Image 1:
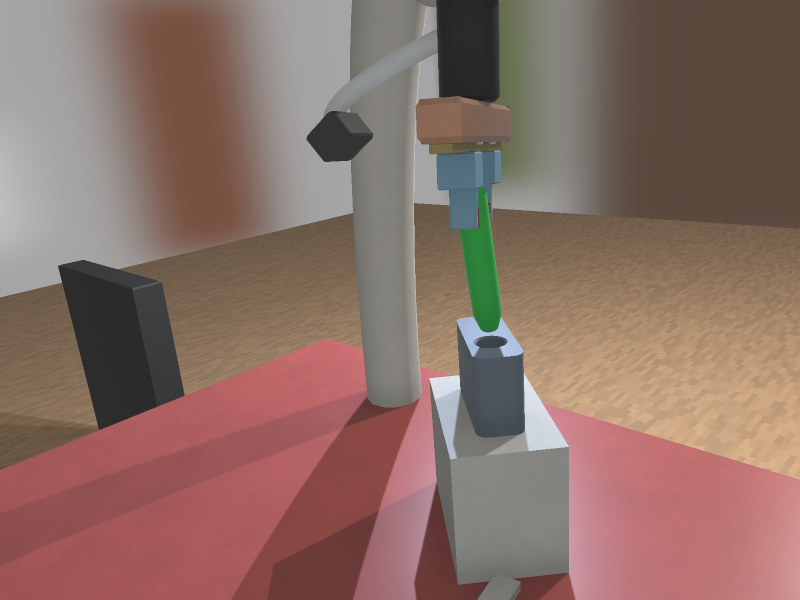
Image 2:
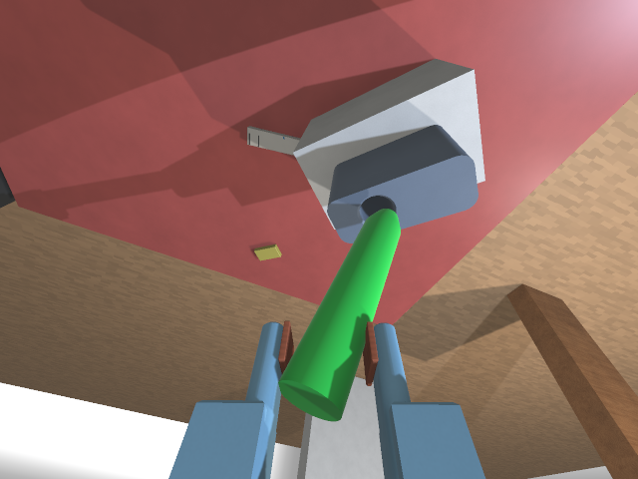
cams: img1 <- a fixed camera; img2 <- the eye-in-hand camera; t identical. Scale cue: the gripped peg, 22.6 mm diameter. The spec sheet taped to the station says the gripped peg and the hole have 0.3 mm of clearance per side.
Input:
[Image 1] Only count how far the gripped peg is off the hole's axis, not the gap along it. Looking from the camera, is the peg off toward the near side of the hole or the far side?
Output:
Far side
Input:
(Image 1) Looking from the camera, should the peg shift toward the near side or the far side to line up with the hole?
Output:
Near side
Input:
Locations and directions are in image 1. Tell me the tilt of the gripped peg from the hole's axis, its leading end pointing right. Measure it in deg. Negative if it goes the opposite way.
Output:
4.8
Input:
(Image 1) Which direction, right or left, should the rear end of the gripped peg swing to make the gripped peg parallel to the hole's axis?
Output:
Right
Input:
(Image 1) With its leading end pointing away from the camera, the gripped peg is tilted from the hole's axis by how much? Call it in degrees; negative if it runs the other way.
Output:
16.7
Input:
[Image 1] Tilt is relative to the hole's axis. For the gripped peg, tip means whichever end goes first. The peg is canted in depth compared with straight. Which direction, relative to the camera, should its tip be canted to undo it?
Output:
Toward the camera
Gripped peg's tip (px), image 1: (489, 326)
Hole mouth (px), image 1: (490, 341)
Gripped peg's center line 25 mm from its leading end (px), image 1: (485, 300)
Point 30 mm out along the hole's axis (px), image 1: (489, 305)
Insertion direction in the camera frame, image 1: [0.08, 0.95, 0.30]
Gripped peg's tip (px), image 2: (386, 218)
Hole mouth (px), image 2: (376, 212)
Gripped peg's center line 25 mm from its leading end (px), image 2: (377, 240)
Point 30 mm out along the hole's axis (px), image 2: (379, 238)
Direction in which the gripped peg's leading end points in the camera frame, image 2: [0.38, -0.57, 0.73]
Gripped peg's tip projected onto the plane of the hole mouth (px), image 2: (385, 210)
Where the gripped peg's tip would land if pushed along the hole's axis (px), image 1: (489, 339)
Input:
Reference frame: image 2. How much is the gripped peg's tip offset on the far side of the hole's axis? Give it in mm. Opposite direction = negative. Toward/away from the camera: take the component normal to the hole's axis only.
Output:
-0.6
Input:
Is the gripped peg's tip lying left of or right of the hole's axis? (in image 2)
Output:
Right
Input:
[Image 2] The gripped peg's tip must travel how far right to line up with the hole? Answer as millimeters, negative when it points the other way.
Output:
-5.8
